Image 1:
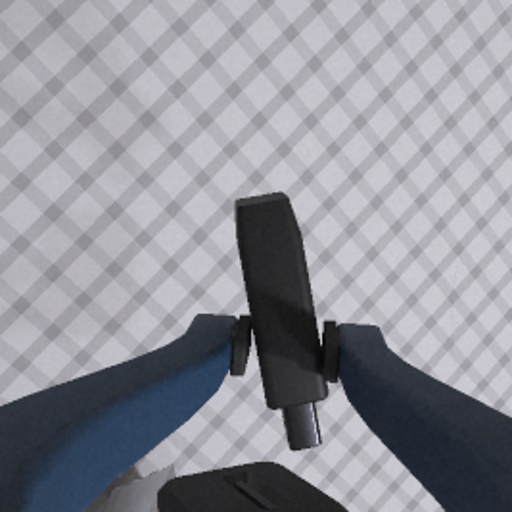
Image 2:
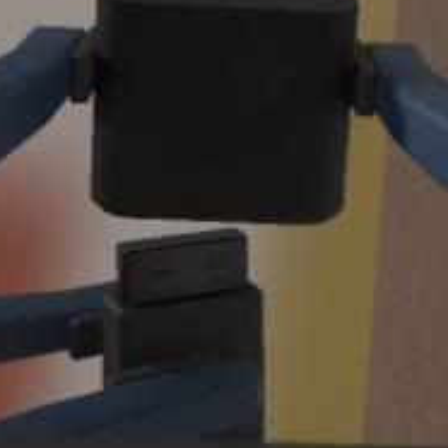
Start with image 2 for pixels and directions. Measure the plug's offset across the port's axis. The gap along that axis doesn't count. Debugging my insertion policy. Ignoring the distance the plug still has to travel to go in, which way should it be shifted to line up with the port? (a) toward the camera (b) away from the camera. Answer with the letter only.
a

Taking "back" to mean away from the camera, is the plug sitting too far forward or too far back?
too far back

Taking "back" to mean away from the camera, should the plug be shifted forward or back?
forward

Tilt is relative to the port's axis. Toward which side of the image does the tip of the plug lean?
Left

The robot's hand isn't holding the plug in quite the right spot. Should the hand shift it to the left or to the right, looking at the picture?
It should shift it to the right.

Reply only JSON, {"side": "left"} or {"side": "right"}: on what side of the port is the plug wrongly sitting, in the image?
{"side": "left"}

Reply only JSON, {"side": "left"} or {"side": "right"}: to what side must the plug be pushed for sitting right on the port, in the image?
{"side": "right"}

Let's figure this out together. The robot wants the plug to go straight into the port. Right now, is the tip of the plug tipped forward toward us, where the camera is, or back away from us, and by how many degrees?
Back away from us, 8 degrees.

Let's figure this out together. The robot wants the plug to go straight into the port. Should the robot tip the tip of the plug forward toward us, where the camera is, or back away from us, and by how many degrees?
Forward toward us, 8 degrees.

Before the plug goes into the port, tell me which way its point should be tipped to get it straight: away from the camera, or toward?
Toward
